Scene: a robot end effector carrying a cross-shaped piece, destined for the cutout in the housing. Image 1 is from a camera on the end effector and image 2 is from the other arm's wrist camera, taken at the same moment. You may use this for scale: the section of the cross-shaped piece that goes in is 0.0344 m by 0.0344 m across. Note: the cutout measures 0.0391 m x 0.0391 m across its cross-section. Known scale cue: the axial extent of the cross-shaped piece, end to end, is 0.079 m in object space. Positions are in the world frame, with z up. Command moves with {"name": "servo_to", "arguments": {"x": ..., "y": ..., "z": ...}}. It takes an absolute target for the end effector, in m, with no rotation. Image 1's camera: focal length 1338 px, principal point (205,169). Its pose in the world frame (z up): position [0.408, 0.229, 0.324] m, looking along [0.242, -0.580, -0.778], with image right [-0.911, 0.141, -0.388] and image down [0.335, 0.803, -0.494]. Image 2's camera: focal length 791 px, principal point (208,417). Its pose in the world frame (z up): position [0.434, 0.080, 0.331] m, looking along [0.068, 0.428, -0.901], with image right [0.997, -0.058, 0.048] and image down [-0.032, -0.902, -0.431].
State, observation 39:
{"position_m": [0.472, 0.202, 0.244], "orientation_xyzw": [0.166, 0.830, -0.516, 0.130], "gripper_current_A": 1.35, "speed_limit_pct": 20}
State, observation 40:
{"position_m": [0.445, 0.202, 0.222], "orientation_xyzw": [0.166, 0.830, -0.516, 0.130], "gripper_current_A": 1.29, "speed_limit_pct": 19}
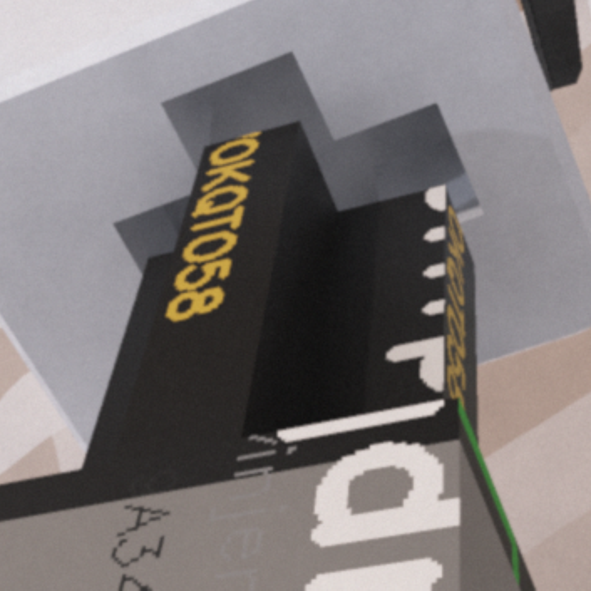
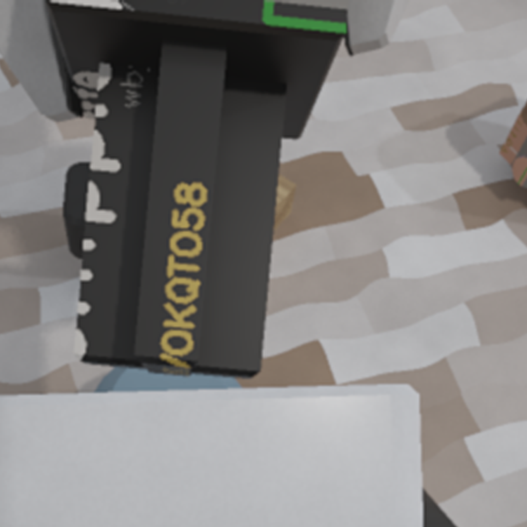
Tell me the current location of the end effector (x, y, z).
[0.445, 0.202, 0.222]
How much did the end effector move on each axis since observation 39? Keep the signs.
[-0.027, 0.000, -0.022]
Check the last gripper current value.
1.29 A
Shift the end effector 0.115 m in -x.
{"name": "servo_to", "arguments": {"x": 0.330, "y": 0.202, "z": 0.222}}
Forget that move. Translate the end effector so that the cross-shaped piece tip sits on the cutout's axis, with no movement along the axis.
{"name": "servo_to", "arguments": {"x": 0.446, "y": 0.201, "z": 0.224}}
